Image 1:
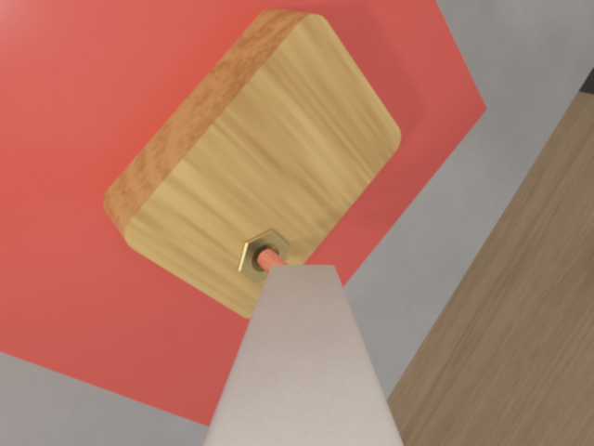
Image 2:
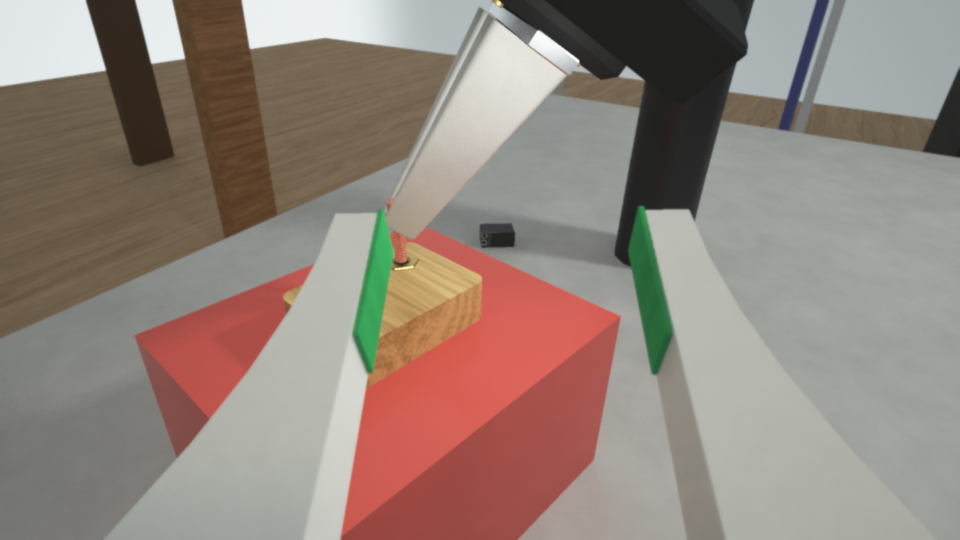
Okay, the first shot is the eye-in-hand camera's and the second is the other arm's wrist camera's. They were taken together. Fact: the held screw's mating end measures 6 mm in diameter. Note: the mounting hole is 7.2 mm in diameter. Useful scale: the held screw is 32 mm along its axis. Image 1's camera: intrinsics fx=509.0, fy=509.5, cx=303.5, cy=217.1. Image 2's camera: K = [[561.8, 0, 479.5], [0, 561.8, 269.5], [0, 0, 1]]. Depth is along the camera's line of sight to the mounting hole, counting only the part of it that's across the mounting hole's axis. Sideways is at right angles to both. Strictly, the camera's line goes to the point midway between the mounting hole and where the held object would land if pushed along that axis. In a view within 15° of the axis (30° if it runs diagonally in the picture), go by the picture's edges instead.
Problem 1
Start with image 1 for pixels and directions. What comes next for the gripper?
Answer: It's lined up and straight, so slide it straight in.
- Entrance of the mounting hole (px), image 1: (265, 257)
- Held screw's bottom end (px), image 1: (266, 257)
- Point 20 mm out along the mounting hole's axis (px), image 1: (301, 290)
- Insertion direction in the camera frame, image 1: [-0.54, -0.38, 0.75]
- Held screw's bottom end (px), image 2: (401, 260)
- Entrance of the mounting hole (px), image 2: (401, 260)
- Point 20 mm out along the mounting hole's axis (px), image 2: (399, 223)
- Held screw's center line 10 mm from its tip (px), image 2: (400, 242)
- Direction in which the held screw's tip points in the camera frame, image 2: [-0.03, 0.86, 0.50]
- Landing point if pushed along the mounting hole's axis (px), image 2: (401, 260)
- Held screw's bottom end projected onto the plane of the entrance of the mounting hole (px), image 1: (265, 257)
